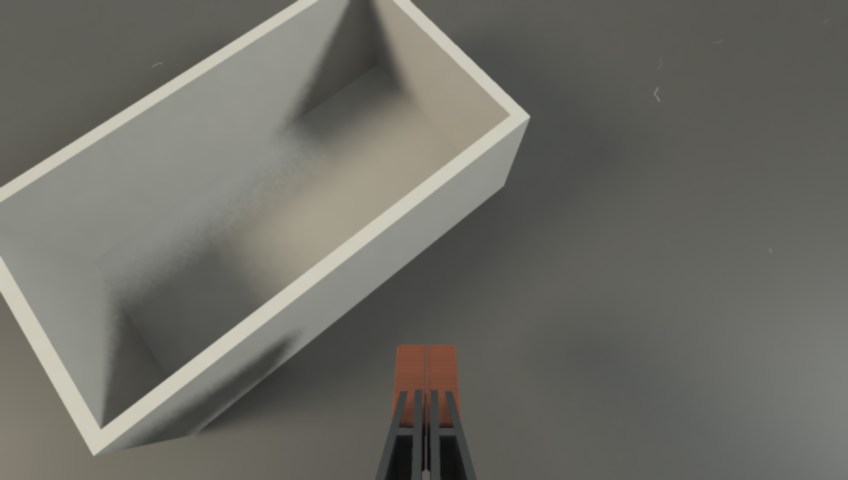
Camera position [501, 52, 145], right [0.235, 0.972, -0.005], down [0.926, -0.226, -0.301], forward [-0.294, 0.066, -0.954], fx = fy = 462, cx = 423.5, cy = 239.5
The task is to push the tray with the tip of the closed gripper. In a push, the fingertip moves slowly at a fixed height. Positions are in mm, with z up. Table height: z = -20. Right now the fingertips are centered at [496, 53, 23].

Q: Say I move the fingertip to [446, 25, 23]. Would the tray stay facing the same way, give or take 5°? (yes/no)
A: yes

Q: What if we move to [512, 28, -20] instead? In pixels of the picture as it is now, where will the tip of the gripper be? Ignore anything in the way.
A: [364, 437]

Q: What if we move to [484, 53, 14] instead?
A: [416, 324]

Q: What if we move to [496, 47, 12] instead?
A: [405, 374]
